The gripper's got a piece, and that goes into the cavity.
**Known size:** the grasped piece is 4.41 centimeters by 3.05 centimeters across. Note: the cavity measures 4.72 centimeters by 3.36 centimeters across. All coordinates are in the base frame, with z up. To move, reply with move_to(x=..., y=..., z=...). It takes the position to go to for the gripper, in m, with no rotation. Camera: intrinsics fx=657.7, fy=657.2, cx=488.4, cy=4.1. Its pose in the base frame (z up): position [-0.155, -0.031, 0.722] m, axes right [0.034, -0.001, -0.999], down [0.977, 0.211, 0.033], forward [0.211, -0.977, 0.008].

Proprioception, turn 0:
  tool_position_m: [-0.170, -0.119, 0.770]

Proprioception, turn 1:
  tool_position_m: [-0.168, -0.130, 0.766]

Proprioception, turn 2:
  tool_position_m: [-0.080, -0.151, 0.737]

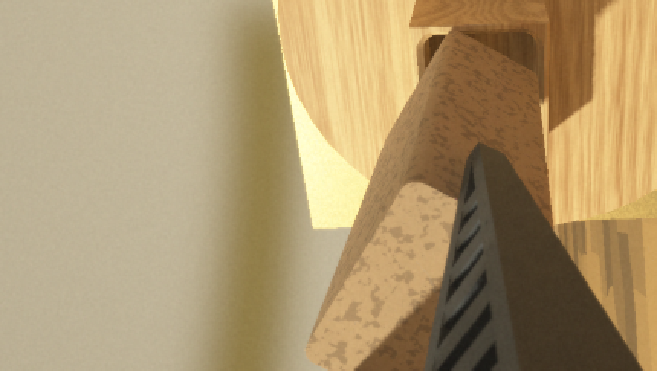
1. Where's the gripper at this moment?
[-0.080, -0.151, 0.737]
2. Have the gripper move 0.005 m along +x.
move_to(x=-0.075, y=-0.151, z=0.737)
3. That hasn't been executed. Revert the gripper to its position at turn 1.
move_to(x=-0.168, y=-0.130, z=0.766)
